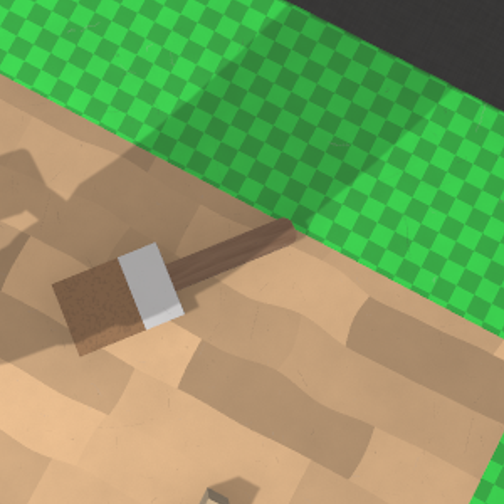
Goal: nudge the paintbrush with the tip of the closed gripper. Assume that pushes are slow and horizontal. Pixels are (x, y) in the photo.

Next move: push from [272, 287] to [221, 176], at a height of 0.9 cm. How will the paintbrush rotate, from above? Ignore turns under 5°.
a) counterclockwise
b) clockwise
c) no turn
a
